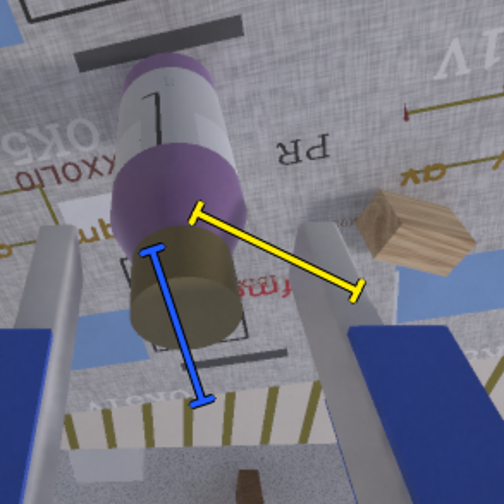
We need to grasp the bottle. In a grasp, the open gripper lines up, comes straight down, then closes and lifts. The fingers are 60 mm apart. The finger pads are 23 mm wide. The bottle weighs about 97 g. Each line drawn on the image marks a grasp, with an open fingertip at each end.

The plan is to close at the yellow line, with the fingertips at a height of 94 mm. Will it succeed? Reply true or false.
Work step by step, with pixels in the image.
Open fingertips: (196, 212) and (357, 291)
Way in: a finger hits the bottle at (175, 298).
Answer: false
